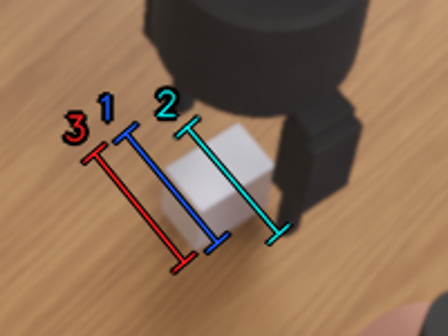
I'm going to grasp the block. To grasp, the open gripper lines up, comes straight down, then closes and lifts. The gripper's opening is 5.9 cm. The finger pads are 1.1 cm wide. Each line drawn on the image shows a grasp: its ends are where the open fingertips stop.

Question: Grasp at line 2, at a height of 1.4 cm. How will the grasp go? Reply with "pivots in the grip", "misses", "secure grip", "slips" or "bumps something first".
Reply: secure grip
